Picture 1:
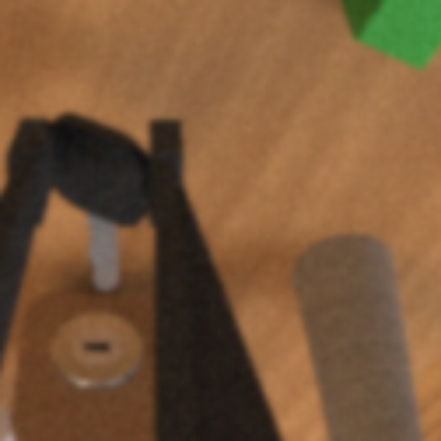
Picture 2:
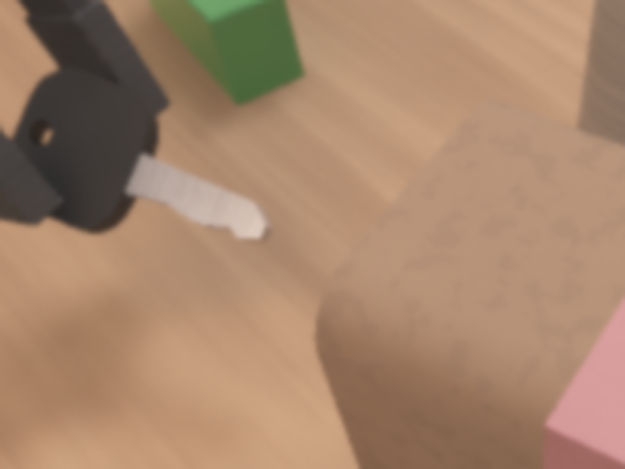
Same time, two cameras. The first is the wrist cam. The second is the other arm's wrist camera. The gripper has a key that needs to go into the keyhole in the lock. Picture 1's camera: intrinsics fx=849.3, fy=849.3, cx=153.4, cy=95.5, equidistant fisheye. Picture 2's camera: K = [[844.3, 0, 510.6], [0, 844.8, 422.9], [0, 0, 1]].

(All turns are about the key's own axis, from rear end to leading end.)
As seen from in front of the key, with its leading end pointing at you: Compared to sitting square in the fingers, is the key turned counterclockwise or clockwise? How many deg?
30° counterclockwise
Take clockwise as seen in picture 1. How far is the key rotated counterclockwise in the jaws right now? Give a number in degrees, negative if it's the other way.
-30
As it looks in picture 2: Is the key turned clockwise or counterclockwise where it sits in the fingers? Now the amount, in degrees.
30° counterclockwise
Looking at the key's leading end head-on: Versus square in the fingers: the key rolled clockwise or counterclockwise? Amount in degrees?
30° counterclockwise
